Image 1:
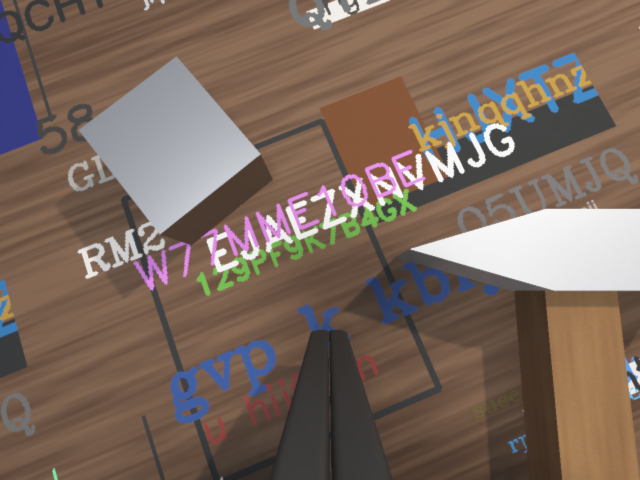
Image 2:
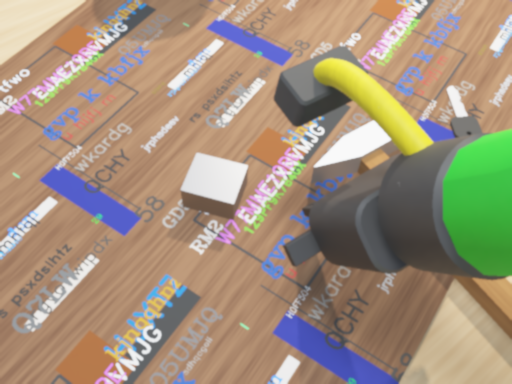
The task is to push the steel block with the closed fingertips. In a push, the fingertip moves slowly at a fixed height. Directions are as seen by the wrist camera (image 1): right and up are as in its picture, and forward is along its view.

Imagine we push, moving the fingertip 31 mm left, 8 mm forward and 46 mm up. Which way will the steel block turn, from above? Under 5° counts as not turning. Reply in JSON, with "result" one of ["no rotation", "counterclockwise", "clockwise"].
{"result": "counterclockwise"}

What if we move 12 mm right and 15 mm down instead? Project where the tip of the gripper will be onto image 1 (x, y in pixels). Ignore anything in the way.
(372, 391)
